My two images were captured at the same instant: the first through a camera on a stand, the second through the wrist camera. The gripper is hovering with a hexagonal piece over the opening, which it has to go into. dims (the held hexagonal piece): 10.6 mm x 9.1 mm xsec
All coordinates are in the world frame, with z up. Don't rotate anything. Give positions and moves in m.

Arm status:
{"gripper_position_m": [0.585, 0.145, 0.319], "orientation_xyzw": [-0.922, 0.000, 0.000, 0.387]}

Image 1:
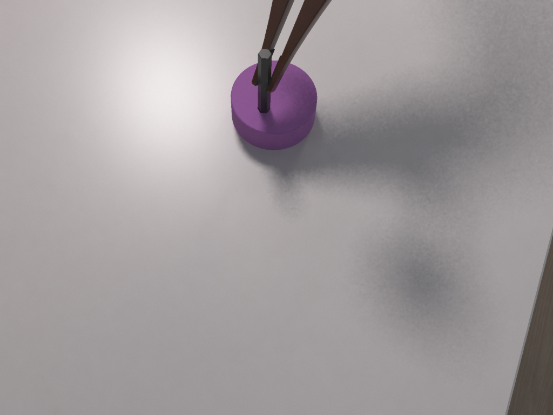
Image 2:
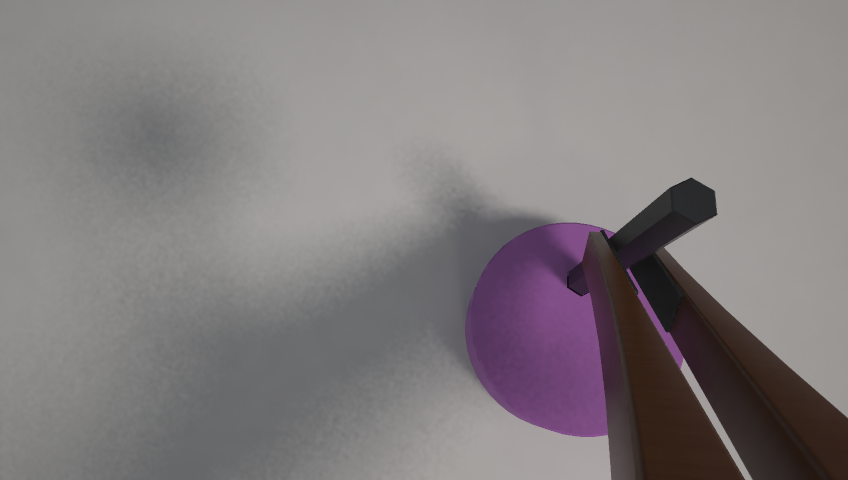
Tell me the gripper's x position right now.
0.585
